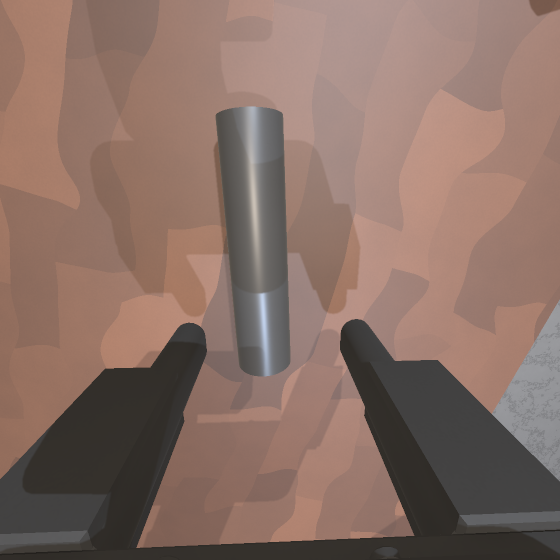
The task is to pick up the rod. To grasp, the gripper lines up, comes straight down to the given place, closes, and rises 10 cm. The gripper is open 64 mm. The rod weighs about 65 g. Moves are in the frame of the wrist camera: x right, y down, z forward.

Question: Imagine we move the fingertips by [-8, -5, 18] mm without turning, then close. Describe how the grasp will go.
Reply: It's held firmly, and lifts cleanly.

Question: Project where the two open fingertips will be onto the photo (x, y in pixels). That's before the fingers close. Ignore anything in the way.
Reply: [200, 325] and [318, 322]

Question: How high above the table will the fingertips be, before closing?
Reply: 8 mm

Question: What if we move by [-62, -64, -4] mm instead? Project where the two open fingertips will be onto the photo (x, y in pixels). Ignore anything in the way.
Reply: [70, 205] and [208, 203]

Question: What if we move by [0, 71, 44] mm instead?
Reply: [224, 437] and [325, 434]

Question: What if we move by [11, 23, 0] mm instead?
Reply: [229, 390] and [362, 386]

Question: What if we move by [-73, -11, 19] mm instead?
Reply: [83, 313] and [200, 310]

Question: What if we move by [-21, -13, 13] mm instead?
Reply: [172, 311] and [294, 309]
